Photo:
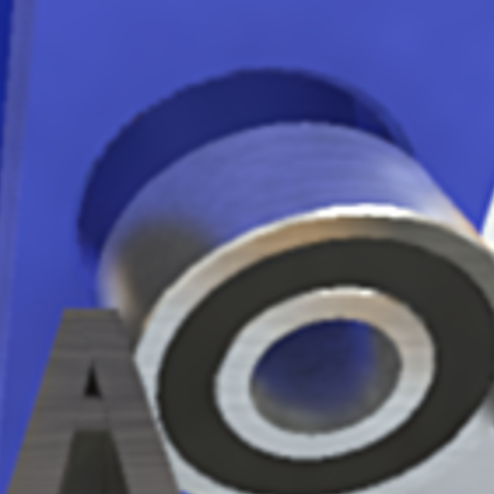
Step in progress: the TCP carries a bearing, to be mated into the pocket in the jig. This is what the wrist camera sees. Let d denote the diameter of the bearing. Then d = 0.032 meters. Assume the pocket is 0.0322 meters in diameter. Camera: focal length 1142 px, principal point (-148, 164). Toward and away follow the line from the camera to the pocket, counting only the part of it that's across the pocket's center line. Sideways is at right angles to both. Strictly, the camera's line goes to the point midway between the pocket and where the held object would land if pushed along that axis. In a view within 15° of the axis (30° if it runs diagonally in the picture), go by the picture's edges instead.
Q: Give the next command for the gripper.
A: It's lined up and straight, so guide it straight in.
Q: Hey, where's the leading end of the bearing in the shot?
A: (271, 279)
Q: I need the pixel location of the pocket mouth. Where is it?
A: (242, 224)
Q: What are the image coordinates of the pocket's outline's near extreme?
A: (175, 99)
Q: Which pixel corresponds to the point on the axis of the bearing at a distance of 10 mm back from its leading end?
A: (308, 347)
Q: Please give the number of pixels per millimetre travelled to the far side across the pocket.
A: 8.3
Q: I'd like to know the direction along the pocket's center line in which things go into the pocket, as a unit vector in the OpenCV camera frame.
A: [0.01, -0.48, 0.87]
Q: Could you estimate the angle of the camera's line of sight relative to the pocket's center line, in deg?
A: 36
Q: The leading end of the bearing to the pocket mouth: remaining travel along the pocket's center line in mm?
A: 9.4 mm
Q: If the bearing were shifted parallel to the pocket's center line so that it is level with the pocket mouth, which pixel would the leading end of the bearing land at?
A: (242, 224)
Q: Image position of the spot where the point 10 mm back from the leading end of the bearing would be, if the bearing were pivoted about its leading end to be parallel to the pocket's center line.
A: (308, 347)
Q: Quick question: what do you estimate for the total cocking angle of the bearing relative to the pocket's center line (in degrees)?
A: 0
